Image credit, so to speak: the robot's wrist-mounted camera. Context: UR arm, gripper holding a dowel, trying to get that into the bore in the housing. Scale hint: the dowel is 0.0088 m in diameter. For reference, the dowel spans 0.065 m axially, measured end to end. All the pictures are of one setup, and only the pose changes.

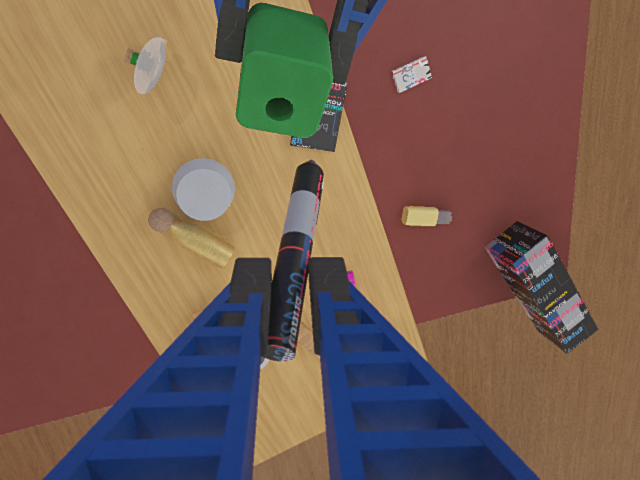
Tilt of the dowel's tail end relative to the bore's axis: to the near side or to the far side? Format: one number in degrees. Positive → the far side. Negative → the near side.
0
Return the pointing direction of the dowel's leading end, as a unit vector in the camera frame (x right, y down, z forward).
[0.11, -0.78, 0.61]

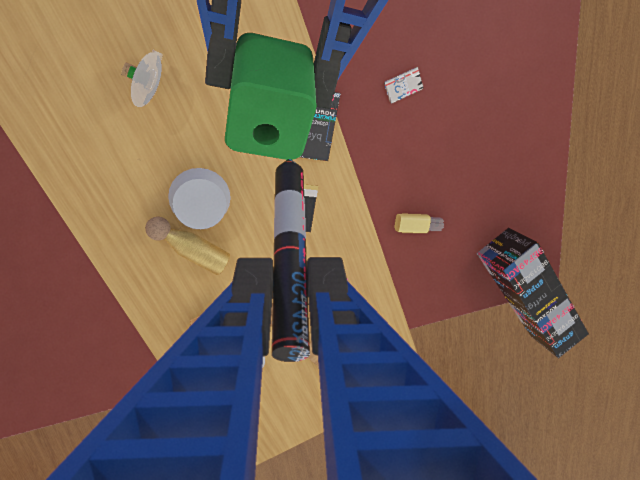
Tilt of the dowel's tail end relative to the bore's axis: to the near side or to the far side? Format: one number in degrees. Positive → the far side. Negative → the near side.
0
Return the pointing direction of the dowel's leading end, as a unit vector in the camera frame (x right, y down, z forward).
[-0.05, -0.79, 0.61]

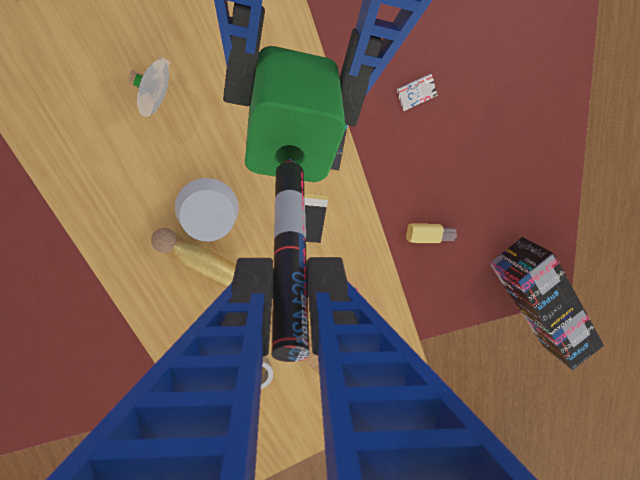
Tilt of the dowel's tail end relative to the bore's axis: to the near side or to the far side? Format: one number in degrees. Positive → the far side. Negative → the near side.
0
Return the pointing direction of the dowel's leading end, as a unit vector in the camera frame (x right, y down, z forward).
[-0.04, -0.79, 0.61]

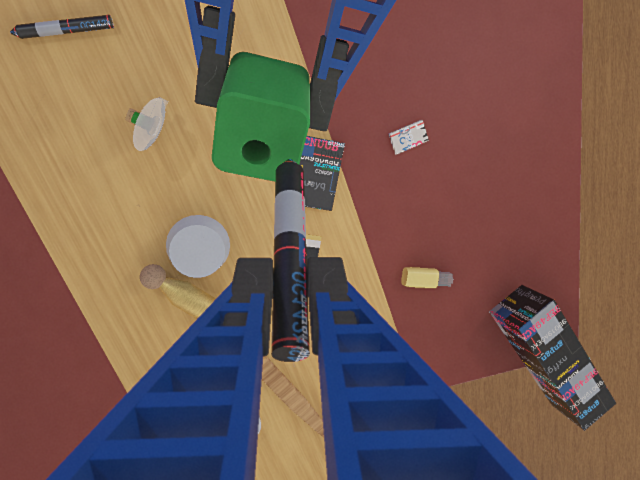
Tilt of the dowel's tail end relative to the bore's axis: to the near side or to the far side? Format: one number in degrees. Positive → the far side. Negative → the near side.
8
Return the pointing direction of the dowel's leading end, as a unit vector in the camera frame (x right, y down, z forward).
[-0.04, -0.79, 0.61]

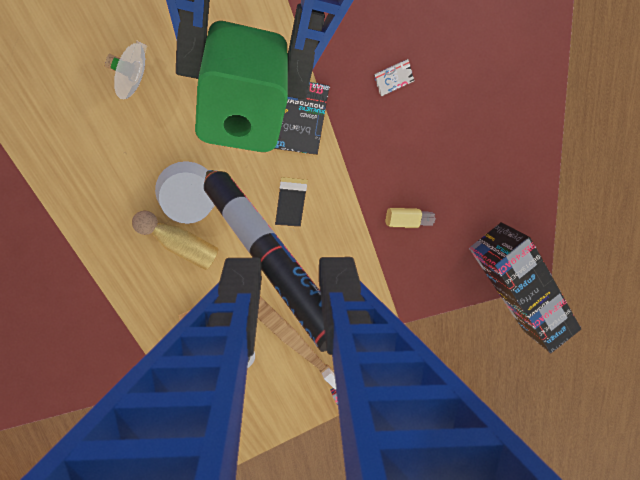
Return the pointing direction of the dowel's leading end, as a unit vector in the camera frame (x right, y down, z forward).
[-0.57, -0.68, 0.46]

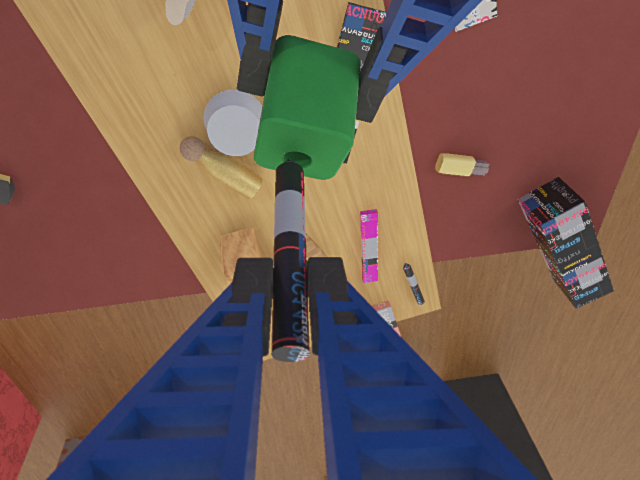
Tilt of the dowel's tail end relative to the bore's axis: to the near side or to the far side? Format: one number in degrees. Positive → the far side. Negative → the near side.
-17
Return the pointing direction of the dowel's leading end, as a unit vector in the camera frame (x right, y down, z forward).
[-0.04, -0.79, 0.61]

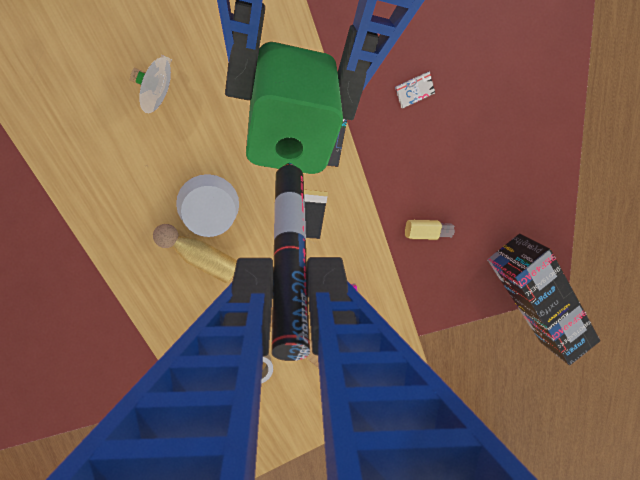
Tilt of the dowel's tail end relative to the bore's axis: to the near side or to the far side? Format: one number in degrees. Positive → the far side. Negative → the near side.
-2
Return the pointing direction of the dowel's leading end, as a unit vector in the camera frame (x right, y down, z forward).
[-0.05, -0.76, 0.65]
